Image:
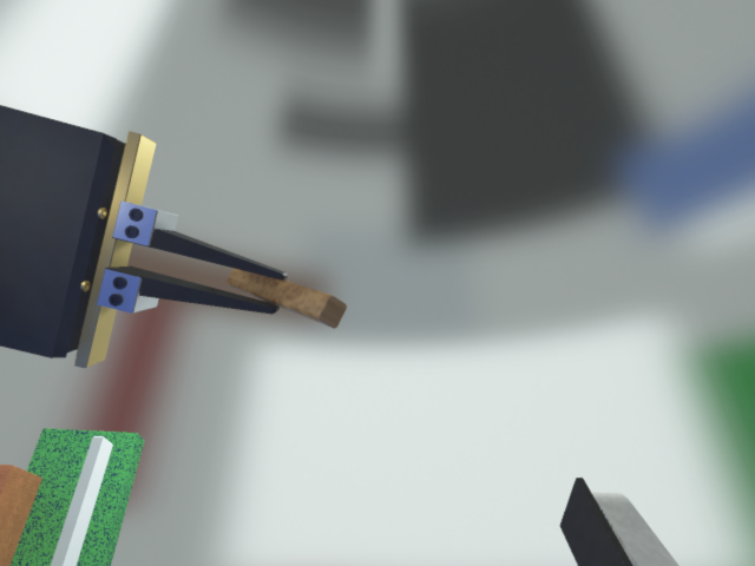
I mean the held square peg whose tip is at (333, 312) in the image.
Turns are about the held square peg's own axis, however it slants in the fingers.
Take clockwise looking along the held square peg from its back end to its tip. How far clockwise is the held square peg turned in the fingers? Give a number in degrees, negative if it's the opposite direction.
-18
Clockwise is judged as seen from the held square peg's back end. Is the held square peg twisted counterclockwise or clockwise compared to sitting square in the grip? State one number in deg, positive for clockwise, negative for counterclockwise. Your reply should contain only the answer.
-18
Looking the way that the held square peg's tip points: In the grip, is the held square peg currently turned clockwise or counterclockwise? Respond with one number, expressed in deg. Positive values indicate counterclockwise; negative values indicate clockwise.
+18
